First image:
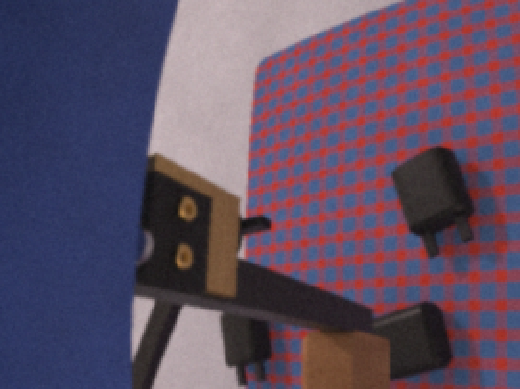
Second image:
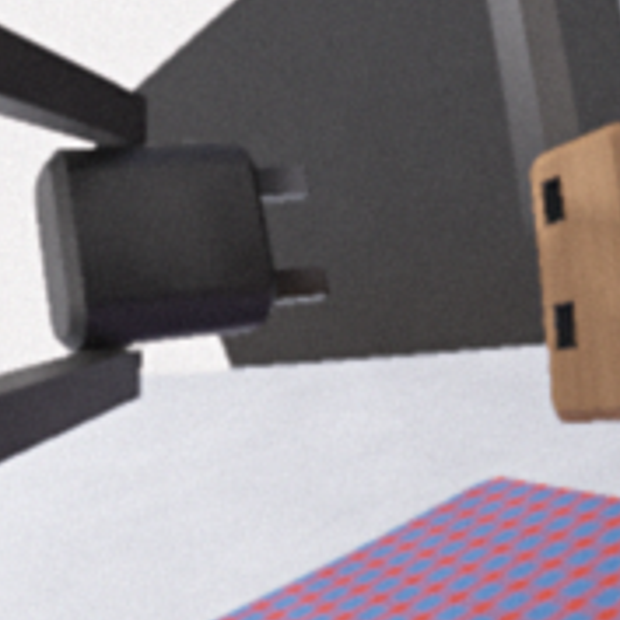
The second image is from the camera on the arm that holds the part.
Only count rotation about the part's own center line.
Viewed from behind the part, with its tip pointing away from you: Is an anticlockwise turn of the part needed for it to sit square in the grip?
No
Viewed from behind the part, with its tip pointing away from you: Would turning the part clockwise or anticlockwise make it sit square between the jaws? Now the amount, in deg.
Clockwise, 15 deg
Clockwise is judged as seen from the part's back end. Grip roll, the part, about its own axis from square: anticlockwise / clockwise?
Anticlockwise
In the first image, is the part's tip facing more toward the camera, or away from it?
Toward
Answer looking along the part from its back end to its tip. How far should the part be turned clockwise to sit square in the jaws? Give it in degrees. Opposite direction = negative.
15
